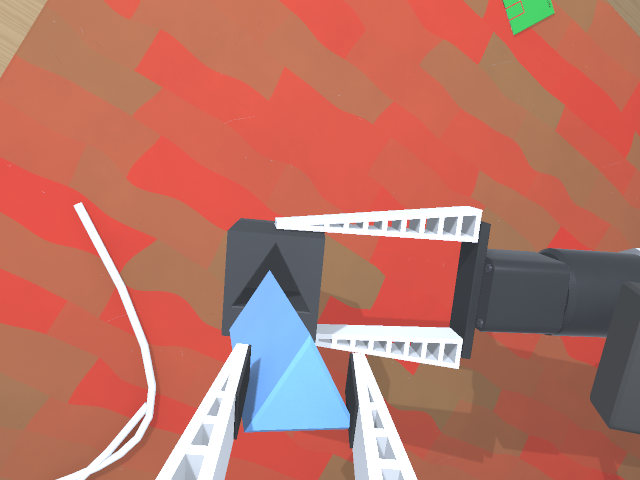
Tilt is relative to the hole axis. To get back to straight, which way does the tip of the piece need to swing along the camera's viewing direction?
Toward the camera

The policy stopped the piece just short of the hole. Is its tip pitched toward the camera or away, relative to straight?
Its tip is pitched away from the camera.

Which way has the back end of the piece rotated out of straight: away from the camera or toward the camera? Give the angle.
Toward the camera, 6°

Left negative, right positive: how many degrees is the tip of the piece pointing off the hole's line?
-11°

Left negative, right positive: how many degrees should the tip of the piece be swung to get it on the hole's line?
11°

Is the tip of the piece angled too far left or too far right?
Too far left

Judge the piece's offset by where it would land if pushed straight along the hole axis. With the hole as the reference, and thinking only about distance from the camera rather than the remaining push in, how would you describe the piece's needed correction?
Closer to the camera

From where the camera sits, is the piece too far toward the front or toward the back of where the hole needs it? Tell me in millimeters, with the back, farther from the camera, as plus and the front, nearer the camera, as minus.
+2.8 mm
